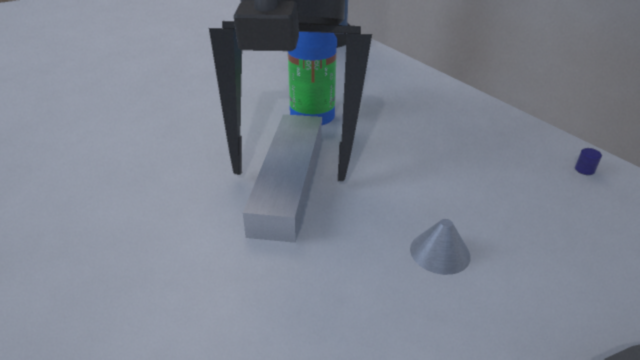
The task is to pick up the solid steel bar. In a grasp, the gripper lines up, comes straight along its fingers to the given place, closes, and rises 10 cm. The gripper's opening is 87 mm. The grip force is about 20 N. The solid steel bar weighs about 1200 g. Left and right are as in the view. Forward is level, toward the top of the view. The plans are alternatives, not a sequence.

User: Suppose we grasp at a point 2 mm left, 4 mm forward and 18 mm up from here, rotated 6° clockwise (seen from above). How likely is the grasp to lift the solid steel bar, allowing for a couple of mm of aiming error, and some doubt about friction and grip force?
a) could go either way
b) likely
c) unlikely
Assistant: a

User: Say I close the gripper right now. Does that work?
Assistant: Yes.

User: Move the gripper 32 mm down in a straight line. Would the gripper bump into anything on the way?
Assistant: Yes.

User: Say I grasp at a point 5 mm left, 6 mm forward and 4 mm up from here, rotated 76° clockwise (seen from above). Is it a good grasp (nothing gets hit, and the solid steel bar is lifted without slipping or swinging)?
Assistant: No

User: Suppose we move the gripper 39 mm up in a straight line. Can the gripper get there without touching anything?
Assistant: Yes

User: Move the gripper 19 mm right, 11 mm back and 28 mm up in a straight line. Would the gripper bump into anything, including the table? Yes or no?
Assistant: No

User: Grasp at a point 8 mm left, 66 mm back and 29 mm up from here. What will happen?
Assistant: The fingers miss it, and close on air.

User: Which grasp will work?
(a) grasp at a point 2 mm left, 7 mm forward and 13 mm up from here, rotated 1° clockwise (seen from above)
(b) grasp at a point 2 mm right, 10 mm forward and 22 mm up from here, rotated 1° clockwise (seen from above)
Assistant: (a)

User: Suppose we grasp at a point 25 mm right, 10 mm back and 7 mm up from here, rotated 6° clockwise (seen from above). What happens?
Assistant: A finger hits the solid steel bar on the way in.
